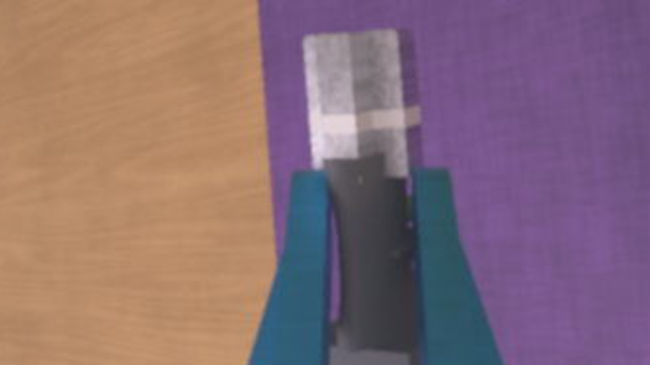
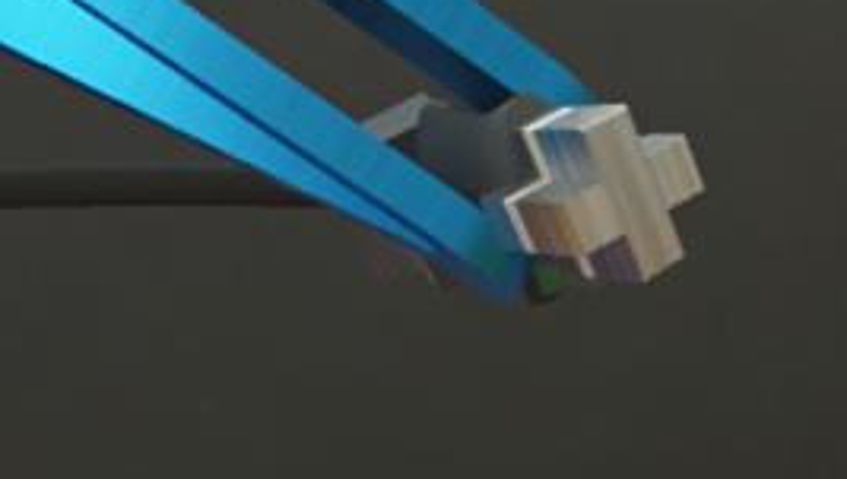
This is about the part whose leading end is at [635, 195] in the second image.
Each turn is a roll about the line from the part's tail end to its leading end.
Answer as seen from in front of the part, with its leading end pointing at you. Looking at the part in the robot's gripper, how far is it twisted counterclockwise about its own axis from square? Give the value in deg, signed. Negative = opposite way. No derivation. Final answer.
-28
